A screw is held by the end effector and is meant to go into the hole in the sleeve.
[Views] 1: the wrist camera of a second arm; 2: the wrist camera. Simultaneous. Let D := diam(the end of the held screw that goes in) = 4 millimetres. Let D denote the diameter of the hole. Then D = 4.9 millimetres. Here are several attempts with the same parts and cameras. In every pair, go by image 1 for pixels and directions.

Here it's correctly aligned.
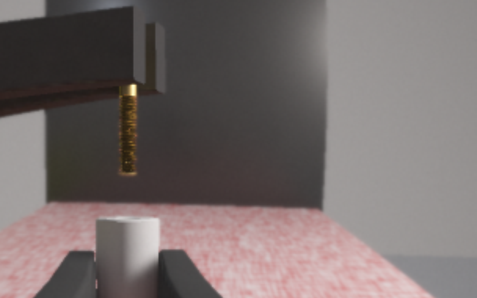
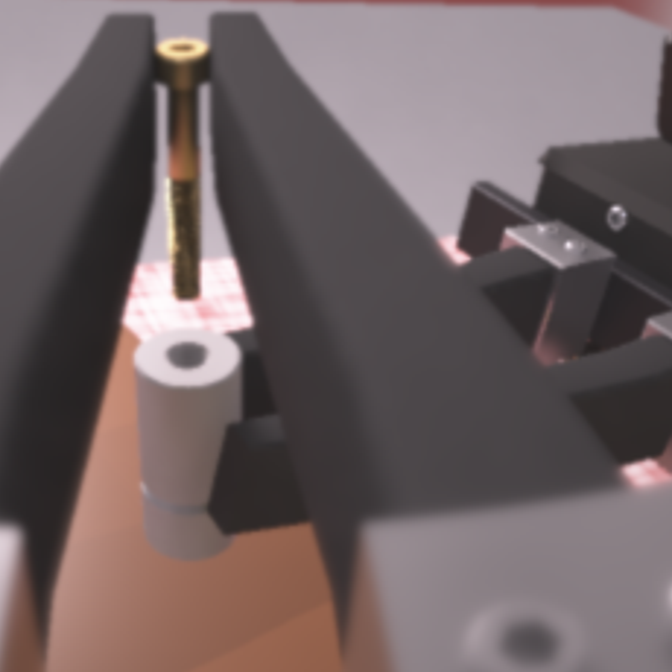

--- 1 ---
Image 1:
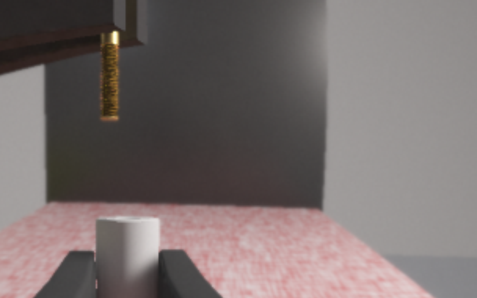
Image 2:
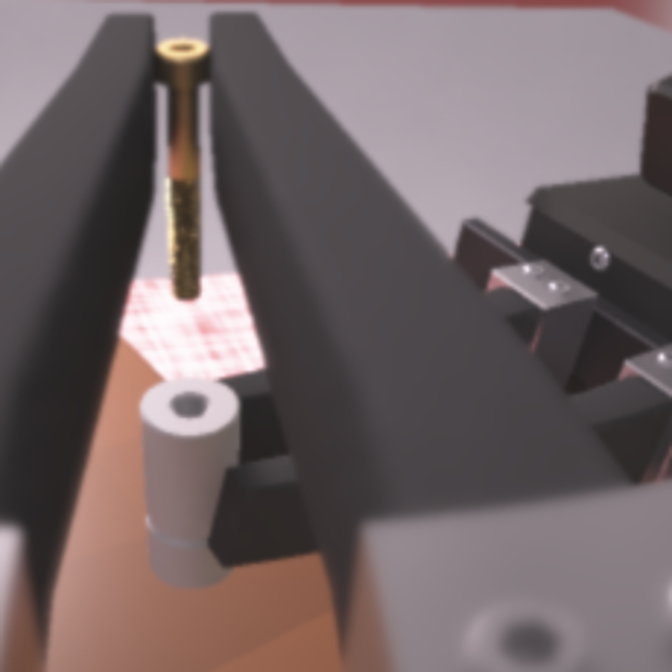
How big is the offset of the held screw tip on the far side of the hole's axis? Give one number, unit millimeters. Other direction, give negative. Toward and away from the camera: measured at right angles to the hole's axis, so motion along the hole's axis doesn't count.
2.1
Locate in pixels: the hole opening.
(127, 218)
